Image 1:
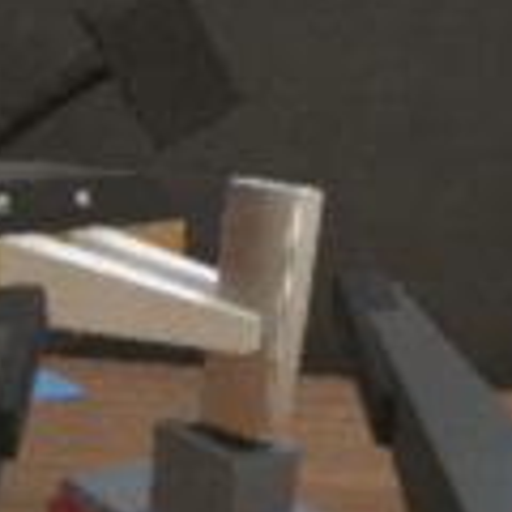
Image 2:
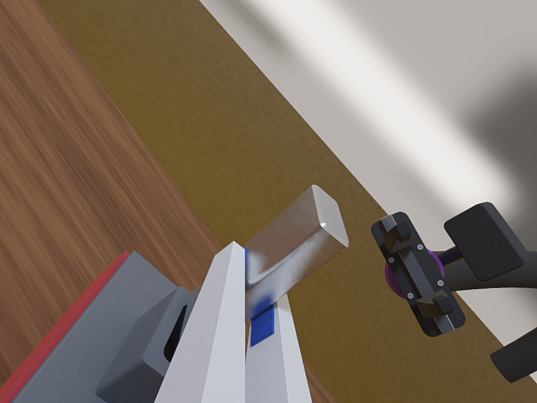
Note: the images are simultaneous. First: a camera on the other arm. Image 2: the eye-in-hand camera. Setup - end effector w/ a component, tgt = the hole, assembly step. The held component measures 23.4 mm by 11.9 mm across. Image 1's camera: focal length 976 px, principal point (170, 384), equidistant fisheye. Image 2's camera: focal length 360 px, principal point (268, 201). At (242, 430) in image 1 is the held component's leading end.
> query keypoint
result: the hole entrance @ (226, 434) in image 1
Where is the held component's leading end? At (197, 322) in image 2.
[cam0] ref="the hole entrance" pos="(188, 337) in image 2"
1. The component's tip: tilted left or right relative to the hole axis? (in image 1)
left
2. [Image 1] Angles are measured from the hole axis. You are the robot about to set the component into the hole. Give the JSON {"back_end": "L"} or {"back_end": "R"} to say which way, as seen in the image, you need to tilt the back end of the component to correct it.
{"back_end": "L"}
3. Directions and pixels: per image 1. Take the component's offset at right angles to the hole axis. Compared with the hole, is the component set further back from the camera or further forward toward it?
Further forward
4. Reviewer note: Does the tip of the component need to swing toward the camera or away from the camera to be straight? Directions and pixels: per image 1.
The tip needs to swing 3° away from the camera.
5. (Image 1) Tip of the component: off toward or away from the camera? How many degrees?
Toward, 3°
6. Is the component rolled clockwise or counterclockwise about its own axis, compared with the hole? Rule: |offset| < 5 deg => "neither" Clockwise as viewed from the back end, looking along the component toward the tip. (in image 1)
counterclockwise
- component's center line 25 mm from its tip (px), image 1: (254, 339)
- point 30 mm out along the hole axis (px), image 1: (235, 328)
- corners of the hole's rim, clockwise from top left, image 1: (178, 424), (215, 416), (276, 444), (239, 454)
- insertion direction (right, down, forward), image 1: [-0.06, 0.95, 0.30]
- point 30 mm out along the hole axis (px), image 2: (247, 297)
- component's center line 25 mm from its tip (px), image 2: (241, 286)
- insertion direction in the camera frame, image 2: [-0.72, 0.58, 0.38]
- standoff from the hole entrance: 2.9 mm
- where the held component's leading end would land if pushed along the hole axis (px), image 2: (192, 325)
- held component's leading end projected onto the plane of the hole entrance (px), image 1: (241, 440)
